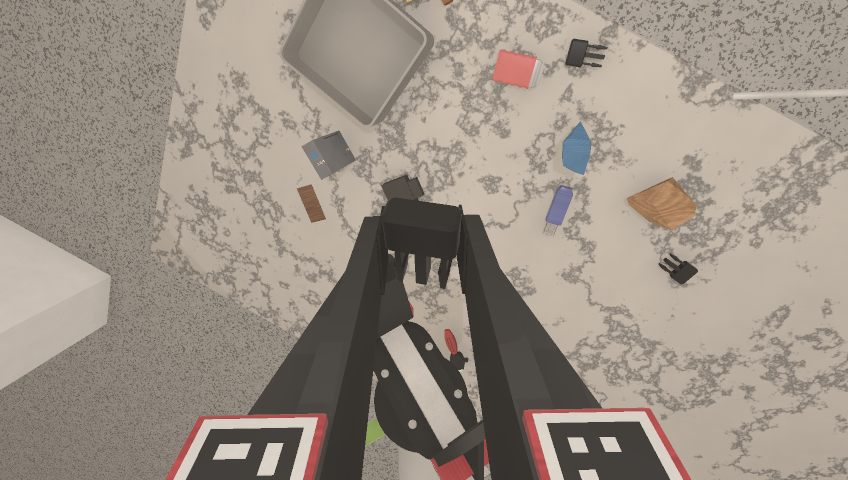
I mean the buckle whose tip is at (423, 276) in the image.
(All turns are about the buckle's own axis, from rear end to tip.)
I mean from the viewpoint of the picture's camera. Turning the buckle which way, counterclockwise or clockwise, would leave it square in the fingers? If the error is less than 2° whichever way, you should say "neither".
counterclockwise
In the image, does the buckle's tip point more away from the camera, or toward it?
away
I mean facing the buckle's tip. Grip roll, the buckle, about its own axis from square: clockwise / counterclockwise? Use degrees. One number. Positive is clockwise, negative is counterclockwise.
-13
